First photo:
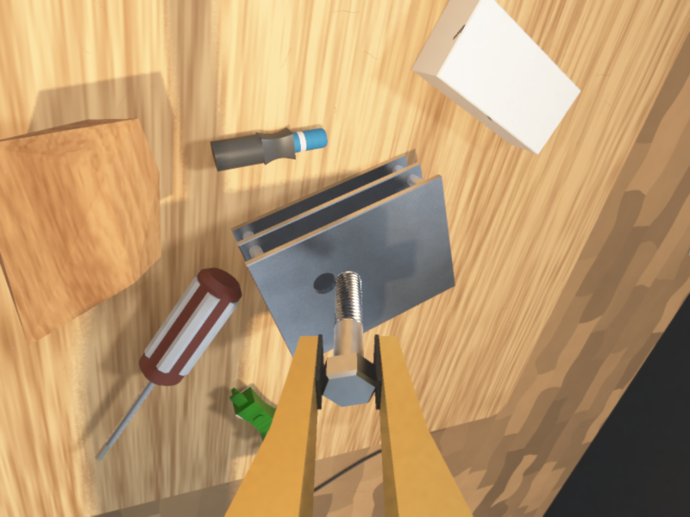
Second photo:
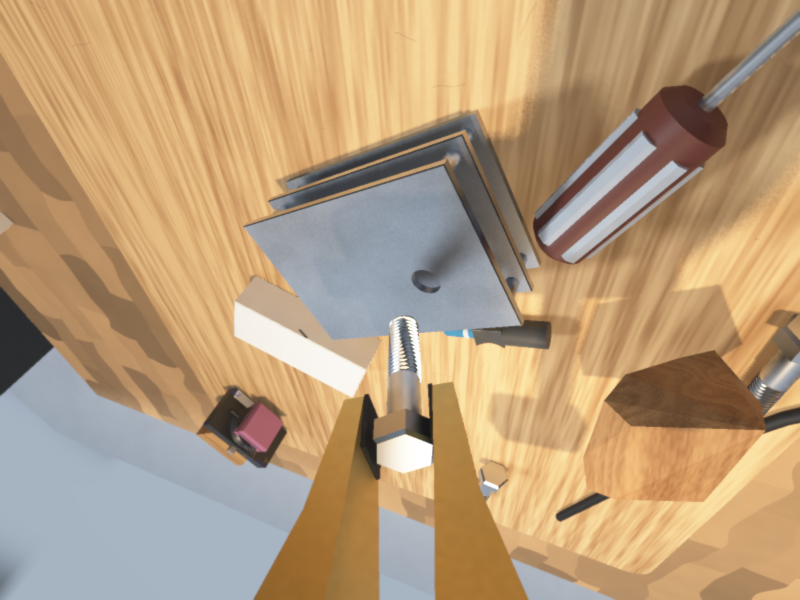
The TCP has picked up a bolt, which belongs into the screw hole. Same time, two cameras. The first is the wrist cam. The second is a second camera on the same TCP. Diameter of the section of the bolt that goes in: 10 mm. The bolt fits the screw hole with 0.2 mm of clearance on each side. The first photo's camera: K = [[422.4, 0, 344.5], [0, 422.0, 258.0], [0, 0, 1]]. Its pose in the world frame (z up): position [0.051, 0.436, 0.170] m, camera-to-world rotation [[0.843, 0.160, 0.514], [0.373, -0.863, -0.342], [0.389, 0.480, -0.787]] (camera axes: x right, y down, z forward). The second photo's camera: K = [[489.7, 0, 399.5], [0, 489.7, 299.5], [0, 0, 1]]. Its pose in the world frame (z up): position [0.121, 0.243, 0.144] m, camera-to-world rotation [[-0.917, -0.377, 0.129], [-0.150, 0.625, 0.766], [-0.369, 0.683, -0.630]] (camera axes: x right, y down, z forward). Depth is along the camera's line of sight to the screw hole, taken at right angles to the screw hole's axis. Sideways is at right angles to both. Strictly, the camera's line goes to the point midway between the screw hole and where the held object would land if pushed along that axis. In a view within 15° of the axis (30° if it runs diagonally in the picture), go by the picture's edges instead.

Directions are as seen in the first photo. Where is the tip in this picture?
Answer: [348, 280]
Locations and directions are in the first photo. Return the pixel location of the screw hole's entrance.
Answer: [325, 283]
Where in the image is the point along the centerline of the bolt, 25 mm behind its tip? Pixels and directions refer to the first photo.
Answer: [348, 327]
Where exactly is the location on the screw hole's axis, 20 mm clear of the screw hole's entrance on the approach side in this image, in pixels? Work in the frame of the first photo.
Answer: [343, 311]
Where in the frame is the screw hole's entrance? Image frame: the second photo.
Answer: [425, 281]
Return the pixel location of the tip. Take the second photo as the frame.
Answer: [404, 325]
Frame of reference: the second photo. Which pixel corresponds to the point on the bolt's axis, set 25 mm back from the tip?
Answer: [404, 380]
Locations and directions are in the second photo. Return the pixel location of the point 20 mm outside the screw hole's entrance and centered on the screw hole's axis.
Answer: [404, 324]
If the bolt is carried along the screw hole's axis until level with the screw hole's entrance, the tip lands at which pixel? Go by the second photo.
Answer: [417, 298]
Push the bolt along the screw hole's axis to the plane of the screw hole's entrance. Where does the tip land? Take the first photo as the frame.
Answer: [335, 263]
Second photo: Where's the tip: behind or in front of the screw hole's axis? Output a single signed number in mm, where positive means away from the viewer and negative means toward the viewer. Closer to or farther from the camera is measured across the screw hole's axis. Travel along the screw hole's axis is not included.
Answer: 9.8
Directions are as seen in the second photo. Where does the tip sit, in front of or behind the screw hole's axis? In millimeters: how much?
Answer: 9.8 mm behind
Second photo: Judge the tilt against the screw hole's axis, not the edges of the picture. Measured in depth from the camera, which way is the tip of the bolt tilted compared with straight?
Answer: Away from the camera
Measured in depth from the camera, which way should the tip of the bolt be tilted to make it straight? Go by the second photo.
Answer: Toward the camera
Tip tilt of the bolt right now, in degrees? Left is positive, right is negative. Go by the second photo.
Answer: +17°
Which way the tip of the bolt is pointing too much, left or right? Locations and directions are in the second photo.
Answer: It points too much to the left.
